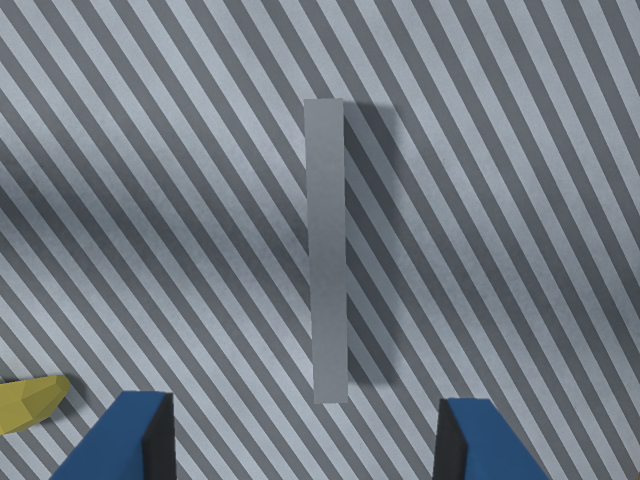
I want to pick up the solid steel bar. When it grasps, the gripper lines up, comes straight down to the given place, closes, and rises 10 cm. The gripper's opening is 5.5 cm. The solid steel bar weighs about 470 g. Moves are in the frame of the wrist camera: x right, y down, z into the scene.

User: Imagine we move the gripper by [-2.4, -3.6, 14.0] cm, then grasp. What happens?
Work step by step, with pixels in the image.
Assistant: Open fingertips: [208, 252] and [320, 255]
Their height above the table: 0.5 cm
Way in: a finger hits the solid steel bar at [324, 244].
Answer: A finger hits the solid steel bar on the way in.
